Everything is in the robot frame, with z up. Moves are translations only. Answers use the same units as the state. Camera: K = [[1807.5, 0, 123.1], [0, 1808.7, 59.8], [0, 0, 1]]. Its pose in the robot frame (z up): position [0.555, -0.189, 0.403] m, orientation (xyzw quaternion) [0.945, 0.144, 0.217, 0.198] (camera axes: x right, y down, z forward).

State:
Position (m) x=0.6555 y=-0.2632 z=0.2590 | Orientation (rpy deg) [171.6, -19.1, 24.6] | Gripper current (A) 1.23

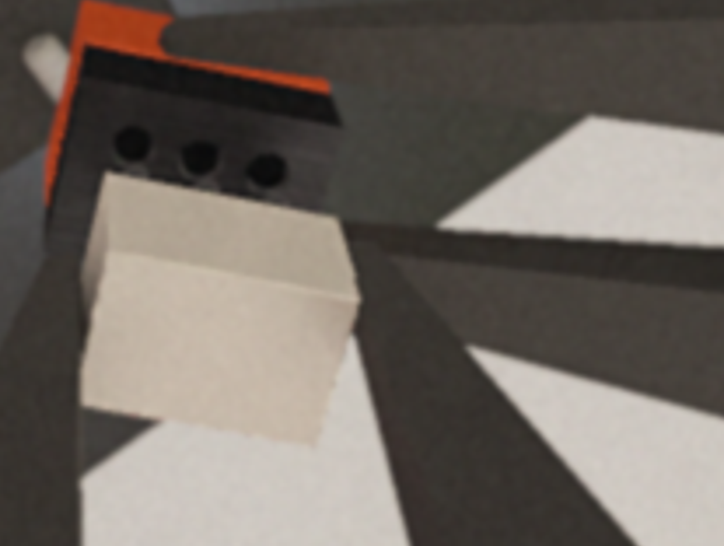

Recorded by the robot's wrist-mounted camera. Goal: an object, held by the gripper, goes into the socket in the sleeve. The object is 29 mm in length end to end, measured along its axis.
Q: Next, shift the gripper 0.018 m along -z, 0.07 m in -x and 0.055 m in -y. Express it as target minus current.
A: x=-0.0700 y=-0.0550 z=-0.0180
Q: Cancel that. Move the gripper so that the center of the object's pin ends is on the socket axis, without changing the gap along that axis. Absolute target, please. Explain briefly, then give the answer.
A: Now at x=0.6555 y=-0.2632 z=0.2590
Move by x=0.0000 y=0.0002 z=0.0000
x: 0.6555 + 0.0000 = 0.6555
y: -0.2632 + 0.0002 = -0.2630
z: 0.2590 + 0.0000 = 0.2590
=> x=0.6555 y=-0.2630 z=0.2590
